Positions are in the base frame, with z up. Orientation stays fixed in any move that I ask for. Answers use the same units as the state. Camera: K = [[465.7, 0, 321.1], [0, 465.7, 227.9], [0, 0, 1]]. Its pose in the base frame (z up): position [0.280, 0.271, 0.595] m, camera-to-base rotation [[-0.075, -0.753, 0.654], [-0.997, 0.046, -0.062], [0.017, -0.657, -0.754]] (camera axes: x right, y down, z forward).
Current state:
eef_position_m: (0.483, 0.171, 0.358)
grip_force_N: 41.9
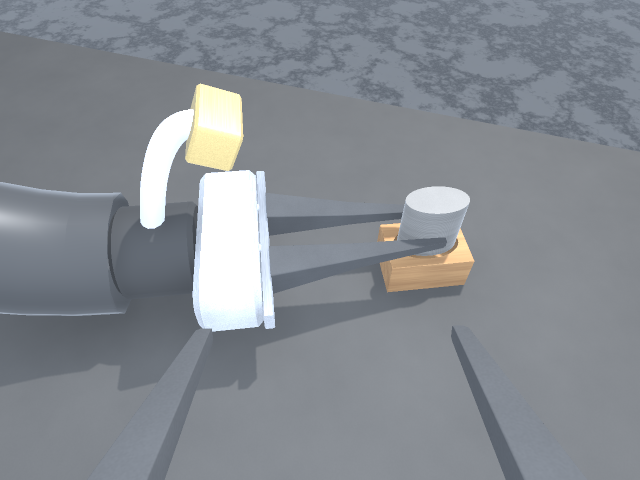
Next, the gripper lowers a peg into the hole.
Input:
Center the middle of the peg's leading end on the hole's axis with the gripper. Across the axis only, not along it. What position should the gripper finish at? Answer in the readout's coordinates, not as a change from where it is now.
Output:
(0.483, 0.171, 0.358)
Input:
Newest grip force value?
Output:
41.9 N
